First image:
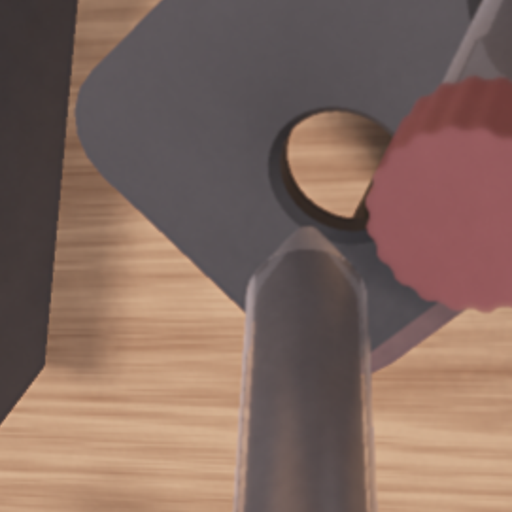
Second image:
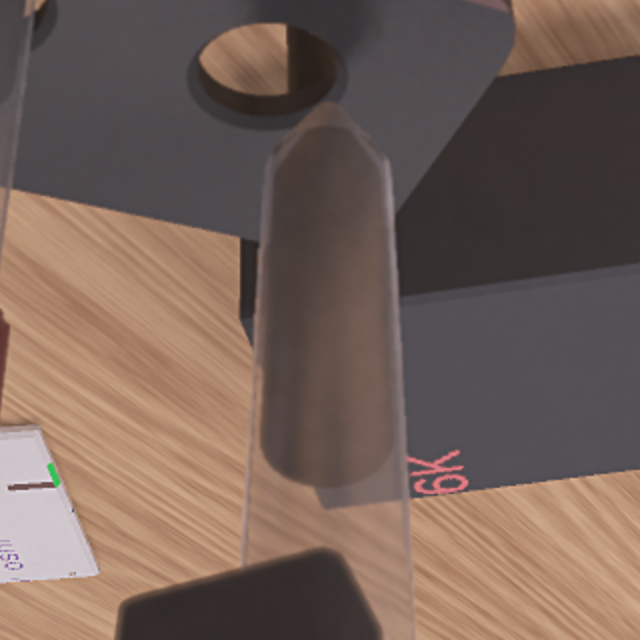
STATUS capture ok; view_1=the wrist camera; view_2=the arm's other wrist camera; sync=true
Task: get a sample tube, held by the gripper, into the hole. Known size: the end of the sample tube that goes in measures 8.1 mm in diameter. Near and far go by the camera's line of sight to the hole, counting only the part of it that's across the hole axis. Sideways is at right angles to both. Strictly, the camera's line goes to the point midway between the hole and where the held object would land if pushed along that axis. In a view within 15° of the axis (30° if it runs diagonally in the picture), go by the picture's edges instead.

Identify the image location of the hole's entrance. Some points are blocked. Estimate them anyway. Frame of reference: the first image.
(341, 177)
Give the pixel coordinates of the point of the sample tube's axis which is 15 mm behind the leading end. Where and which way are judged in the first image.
(306, 371)
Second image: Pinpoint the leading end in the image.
(328, 114)
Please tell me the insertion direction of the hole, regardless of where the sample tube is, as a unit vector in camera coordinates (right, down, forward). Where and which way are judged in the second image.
[-0.05, -0.73, 0.68]
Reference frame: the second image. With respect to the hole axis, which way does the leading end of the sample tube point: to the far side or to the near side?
Far side
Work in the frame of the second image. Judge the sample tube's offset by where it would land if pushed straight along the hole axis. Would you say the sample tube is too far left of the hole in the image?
No
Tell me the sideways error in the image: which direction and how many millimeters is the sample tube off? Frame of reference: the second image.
Right, 4.0 mm
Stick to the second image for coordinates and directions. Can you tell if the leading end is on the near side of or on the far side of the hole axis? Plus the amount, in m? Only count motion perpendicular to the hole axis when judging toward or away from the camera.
0.0003 m to the far side
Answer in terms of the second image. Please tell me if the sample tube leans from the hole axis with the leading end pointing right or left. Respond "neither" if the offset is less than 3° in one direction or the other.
neither
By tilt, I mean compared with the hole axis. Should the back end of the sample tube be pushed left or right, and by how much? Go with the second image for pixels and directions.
Right, 2°
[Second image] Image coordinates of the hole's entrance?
(267, 79)
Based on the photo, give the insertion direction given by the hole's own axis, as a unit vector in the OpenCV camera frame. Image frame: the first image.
[0.24, -0.44, 0.86]
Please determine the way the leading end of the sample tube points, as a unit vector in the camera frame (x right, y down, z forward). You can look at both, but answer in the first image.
[-0.03, -0.52, 0.85]
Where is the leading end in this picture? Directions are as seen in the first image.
(307, 238)
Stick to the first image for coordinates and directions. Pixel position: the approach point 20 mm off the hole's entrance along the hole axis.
(258, 325)
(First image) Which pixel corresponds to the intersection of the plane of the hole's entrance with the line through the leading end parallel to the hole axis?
(318, 218)
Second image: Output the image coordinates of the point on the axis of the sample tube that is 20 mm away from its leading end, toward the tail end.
(327, 310)
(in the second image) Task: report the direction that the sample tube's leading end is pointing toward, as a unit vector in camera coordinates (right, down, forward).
[-0.03, -0.52, 0.85]
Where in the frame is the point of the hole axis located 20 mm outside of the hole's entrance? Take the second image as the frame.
(269, 328)
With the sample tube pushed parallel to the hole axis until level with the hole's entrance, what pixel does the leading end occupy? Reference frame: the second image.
(326, 81)
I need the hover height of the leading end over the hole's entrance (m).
0.0030
